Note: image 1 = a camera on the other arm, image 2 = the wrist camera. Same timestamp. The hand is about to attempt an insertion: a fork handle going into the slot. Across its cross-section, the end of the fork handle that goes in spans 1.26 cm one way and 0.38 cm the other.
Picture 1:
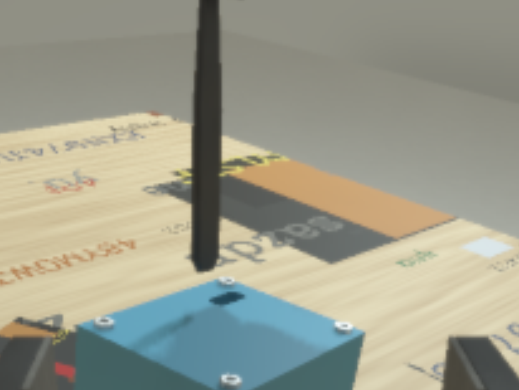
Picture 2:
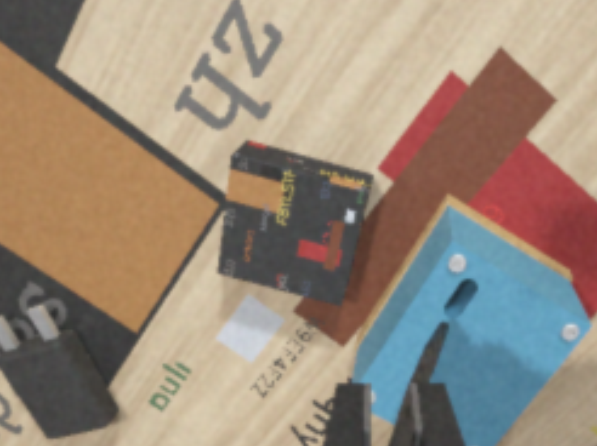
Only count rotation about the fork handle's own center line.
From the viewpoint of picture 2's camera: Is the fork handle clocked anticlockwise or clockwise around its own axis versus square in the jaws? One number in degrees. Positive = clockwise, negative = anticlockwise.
30
